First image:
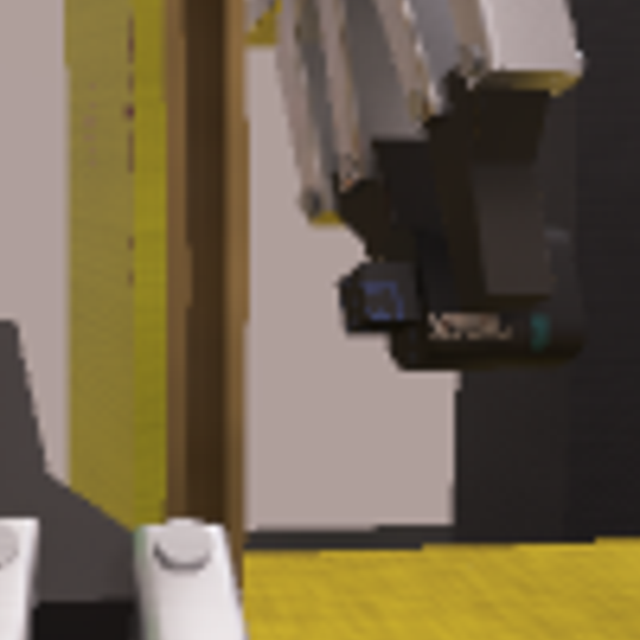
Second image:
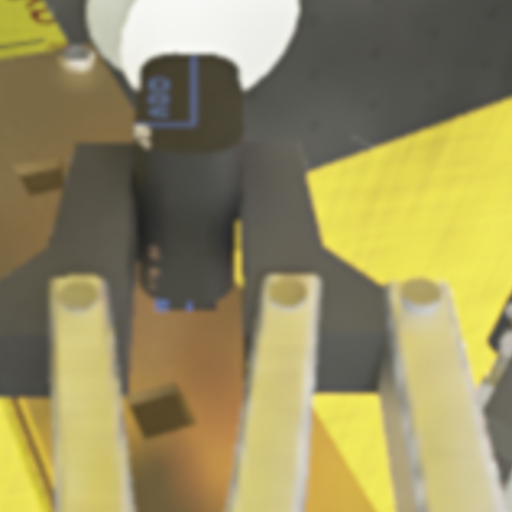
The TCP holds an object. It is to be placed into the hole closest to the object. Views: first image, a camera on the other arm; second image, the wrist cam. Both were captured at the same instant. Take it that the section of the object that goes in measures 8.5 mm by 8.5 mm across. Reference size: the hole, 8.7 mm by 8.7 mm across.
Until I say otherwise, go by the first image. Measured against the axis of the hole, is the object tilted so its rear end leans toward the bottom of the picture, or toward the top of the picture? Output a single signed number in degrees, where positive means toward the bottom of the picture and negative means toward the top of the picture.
0.4

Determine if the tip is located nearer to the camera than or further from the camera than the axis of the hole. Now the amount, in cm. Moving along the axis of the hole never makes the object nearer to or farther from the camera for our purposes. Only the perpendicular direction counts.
Nearer, 0.3 cm

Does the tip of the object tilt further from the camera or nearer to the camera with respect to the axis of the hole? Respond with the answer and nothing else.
Nearer

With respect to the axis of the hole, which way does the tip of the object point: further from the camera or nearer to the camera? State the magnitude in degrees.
Nearer, 4.8°

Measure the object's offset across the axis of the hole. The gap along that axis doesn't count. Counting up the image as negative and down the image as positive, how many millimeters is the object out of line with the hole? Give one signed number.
+4 mm

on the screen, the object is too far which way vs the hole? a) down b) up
a

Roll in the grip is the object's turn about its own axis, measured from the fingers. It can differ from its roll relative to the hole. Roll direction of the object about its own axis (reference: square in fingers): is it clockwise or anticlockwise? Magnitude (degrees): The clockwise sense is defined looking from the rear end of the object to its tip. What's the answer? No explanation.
Anticlockwise, 0.1°

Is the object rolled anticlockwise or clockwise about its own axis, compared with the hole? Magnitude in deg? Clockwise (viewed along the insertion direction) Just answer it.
Clockwise, 23.7°
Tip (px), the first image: x=351, y=300
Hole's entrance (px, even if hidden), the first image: x=199, y=274
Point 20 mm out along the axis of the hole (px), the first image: x=331, y=272
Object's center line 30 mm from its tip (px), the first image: x=529, y=297
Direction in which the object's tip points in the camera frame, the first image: [-0.98, 0.03, -0.21]
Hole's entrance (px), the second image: x=160, y=410
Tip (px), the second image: x=186, y=289
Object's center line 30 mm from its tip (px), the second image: x=189, y=129
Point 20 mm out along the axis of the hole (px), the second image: x=171, y=322
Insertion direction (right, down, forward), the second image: [-0.11, 0.75, 0.66]
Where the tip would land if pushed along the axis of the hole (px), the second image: x=173, y=385
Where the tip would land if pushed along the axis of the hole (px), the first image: x=206, y=303
